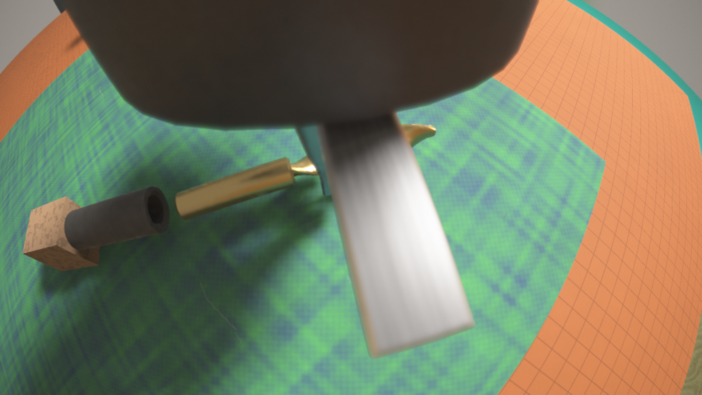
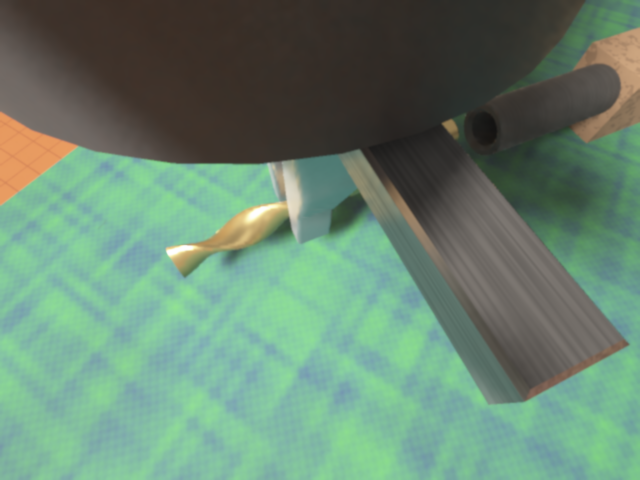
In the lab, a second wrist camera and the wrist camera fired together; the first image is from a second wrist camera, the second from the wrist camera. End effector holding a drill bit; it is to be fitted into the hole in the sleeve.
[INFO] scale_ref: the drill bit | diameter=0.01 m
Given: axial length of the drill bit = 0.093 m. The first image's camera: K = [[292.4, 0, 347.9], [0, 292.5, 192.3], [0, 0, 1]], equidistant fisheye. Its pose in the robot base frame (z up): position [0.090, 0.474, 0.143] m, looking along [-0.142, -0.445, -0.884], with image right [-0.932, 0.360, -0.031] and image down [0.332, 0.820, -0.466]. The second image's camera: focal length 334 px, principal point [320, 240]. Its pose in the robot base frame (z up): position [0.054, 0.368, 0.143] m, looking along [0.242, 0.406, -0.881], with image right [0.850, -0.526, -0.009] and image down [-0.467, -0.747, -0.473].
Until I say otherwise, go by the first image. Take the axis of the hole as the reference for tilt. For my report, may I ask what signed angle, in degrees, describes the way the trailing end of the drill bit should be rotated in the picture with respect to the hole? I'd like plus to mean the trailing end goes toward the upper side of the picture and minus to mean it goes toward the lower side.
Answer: -4.9°

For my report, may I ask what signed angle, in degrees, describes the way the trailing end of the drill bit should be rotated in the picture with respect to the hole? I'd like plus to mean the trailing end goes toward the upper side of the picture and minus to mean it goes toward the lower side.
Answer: -4.9°

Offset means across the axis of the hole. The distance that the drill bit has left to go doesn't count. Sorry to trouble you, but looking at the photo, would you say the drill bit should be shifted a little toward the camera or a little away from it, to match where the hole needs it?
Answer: away

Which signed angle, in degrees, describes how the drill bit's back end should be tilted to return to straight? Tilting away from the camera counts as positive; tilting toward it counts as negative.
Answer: -4.4°

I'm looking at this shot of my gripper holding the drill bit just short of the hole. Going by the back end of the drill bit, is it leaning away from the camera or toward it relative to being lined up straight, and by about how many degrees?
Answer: Away from the camera, 4.4°
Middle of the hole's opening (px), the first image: [158, 209]
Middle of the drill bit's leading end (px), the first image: [180, 207]
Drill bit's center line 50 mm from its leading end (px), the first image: [316, 163]
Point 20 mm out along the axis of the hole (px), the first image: [203, 197]
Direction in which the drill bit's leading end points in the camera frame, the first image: [-0.94, 0.30, -0.14]
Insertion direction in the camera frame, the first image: [-0.97, 0.21, -0.08]
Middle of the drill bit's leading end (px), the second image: [449, 130]
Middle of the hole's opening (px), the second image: [481, 130]
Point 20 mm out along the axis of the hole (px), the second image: [429, 148]
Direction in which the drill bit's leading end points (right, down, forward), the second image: [0.87, -0.45, 0.21]
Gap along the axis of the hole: 11.6 mm
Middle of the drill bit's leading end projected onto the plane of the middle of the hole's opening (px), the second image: [478, 120]
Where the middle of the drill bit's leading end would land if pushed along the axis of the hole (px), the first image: [154, 213]

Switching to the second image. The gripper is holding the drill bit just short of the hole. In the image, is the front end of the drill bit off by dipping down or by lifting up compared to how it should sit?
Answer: up

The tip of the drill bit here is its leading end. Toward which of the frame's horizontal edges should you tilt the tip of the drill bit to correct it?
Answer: Toward the bottom edge
